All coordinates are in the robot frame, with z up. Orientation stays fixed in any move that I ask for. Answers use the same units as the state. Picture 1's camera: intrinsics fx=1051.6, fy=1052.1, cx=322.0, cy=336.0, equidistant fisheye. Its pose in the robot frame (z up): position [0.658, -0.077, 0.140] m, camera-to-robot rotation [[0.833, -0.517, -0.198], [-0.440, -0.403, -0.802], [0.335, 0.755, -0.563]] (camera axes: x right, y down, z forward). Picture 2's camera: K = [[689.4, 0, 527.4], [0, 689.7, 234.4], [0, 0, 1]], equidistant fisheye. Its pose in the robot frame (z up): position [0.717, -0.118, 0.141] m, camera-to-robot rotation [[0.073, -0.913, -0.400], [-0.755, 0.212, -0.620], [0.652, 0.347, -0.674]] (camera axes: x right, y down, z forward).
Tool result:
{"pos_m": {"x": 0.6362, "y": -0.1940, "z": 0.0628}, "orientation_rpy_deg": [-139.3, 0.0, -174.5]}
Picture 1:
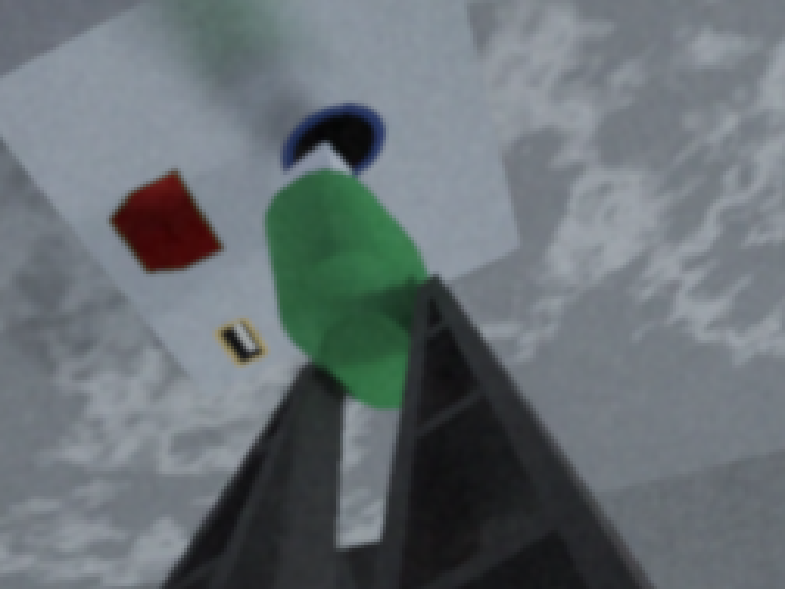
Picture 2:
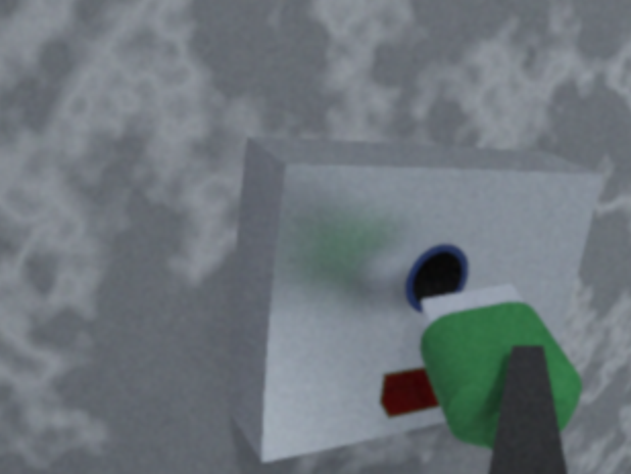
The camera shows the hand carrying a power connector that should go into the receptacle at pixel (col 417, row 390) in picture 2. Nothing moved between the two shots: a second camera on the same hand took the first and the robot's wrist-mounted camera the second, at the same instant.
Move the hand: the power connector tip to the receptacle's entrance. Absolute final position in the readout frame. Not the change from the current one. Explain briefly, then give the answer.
Now at {"x": 0.6362, "y": -0.1940, "z": 0.0628}
Move by {"x": -0.0250, "y": 0.0074, "z": -0.0099}
x: 0.6362 - 0.0250 = 0.6112
y: -0.1940 + 0.0074 = -0.1866
z: 0.0628 - 0.0099 = 0.0529
Answer: {"x": 0.6112, "y": -0.1866, "z": 0.0529}
